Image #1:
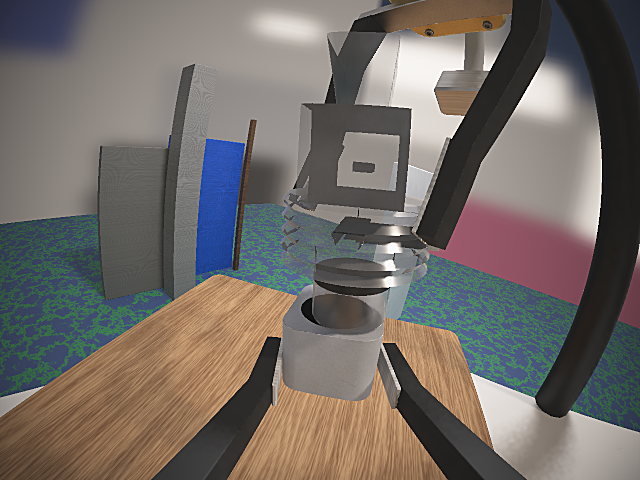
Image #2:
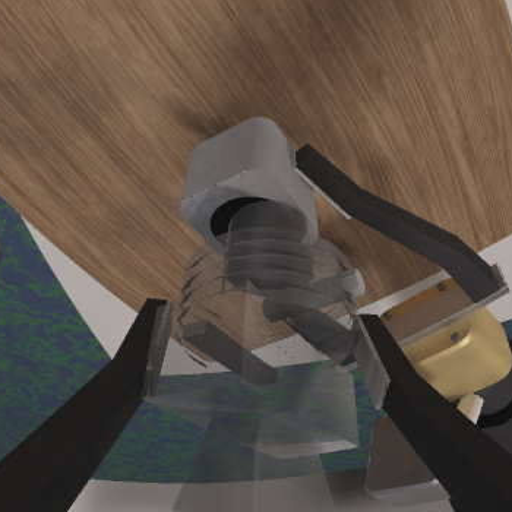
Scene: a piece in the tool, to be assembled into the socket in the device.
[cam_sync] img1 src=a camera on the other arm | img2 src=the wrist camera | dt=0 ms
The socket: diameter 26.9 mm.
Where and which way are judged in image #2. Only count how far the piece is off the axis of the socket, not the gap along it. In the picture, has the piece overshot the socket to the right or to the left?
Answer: It has overshot to the right.

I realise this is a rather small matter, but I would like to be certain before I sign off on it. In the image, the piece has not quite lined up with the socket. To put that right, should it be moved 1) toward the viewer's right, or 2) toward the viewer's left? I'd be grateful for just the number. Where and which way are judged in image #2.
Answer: 2

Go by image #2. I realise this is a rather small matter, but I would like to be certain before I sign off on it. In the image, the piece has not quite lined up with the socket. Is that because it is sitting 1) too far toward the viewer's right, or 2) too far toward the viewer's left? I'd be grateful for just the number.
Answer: 1
